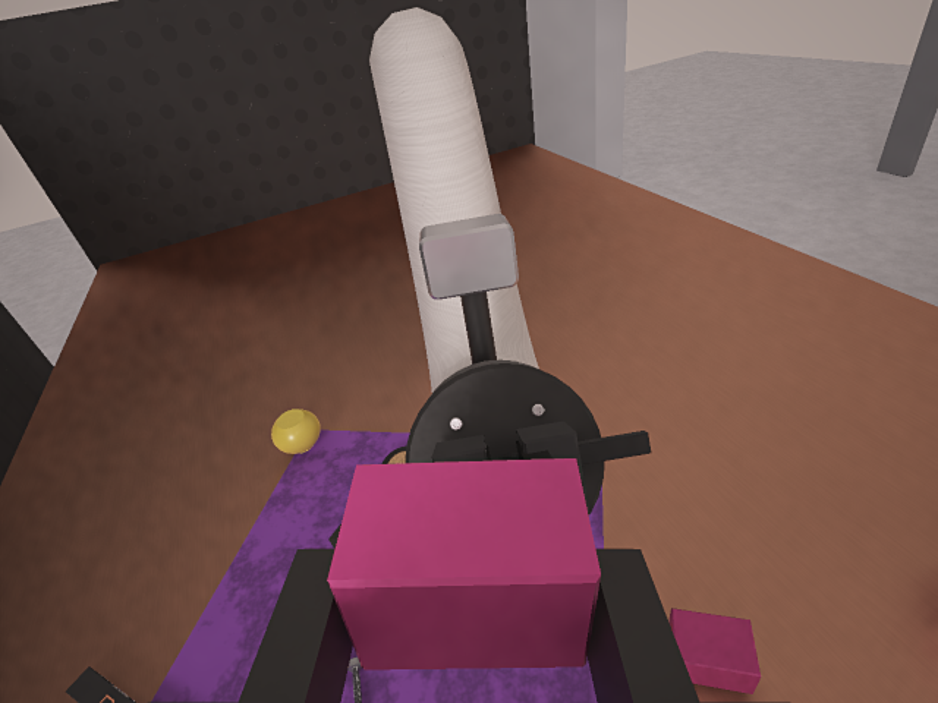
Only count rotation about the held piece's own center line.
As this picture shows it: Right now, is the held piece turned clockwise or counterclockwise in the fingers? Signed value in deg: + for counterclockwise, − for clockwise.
3
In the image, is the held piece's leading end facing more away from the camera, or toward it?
away
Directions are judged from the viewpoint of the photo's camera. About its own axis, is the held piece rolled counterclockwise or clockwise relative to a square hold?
counterclockwise
